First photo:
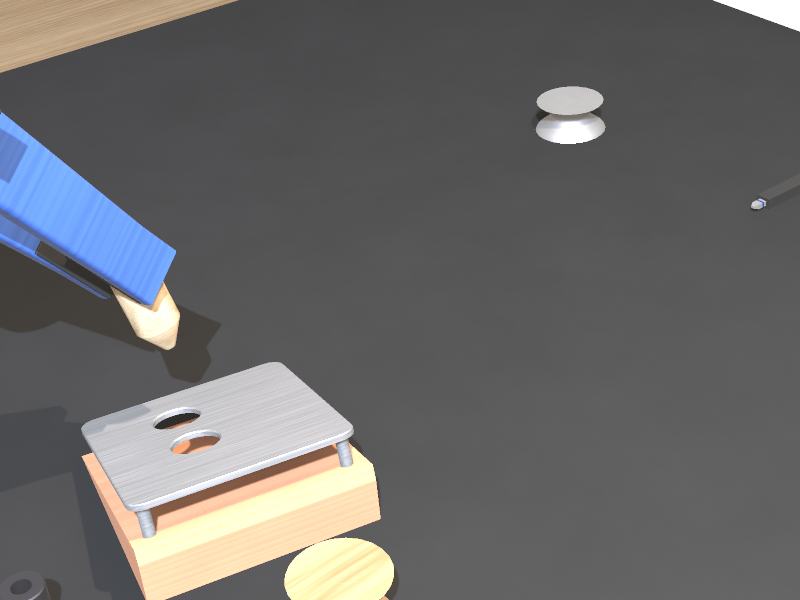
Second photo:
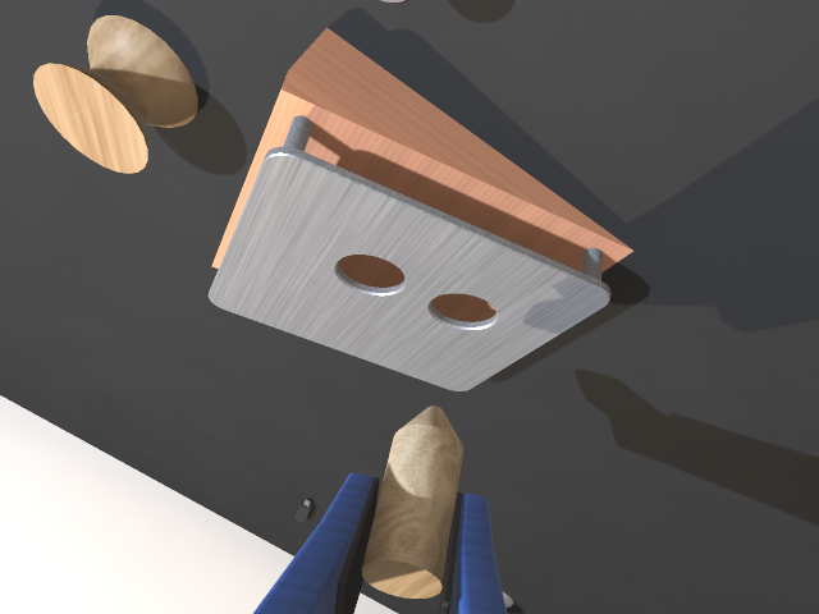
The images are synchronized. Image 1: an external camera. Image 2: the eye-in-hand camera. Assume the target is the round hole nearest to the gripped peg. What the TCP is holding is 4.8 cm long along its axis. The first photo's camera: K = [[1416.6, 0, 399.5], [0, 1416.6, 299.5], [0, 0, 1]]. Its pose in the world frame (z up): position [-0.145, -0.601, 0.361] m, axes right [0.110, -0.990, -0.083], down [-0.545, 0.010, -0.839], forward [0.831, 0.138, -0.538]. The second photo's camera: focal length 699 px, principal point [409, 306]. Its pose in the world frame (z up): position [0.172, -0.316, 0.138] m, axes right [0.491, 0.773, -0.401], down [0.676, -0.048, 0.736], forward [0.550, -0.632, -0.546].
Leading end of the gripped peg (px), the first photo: [169, 346]
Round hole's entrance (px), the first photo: [176, 418]
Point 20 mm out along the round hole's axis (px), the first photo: [164, 372]
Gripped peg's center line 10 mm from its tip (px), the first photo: [159, 326]
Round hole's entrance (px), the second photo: [463, 312]
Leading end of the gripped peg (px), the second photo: [435, 411]
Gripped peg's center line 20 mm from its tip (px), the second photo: [422, 474]
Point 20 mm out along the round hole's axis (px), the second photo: [452, 374]
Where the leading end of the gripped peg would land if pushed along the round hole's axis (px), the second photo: [451, 316]
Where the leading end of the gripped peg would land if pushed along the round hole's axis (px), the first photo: [188, 415]

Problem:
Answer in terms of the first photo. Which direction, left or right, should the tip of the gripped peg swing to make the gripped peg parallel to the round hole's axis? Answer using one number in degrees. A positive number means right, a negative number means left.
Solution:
-12

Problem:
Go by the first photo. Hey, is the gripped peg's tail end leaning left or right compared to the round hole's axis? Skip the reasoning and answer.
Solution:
Left

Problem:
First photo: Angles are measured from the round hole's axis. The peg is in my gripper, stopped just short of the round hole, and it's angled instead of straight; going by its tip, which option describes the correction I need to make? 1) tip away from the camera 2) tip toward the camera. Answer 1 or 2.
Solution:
2

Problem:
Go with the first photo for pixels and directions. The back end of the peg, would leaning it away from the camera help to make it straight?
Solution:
Yes
